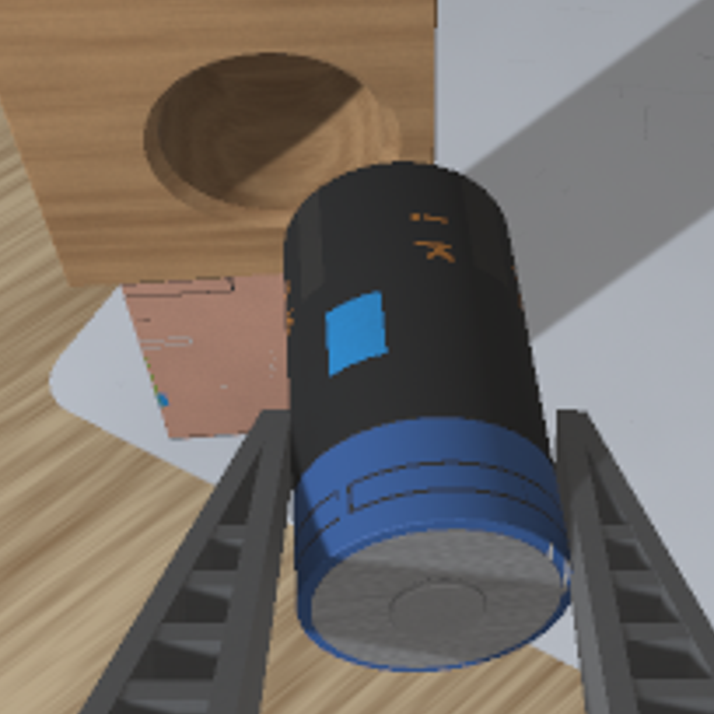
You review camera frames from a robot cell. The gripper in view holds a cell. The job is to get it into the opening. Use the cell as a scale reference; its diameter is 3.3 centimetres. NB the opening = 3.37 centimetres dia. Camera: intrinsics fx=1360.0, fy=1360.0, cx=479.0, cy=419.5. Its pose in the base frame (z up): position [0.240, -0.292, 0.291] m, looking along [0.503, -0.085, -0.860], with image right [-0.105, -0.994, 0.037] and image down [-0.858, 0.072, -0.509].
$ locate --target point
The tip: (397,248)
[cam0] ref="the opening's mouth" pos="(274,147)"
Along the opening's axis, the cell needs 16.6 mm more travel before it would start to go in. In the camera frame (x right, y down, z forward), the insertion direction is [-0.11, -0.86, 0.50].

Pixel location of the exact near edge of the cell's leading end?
(395,159)

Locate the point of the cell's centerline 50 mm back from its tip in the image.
(428,527)

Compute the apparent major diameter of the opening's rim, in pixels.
229 px

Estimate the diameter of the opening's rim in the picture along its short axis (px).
155 px

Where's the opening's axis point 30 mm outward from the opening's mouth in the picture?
(280,312)

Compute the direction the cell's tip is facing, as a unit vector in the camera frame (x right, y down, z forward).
[-0.12, -0.77, 0.63]

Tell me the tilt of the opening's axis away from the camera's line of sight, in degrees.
48 degrees

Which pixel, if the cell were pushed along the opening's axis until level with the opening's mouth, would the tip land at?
(388,161)

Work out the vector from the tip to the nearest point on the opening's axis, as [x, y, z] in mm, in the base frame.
[0.0, 16.9, 4.7]

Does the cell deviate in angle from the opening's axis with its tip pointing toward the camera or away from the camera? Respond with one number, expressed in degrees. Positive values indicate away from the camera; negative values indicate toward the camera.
9

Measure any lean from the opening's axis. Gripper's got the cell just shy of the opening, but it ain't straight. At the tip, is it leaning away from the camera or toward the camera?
Away

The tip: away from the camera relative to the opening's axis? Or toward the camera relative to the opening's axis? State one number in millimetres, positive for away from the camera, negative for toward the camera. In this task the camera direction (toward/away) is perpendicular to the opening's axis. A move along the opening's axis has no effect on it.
4.5

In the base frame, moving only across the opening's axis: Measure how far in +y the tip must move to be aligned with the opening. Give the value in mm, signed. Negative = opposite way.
16.9

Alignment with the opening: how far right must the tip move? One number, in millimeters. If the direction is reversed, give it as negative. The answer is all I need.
-17.0

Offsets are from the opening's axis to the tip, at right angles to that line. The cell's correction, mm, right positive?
-17.0 mm

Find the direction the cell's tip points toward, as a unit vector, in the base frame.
[0.99, 0.01, -0.16]
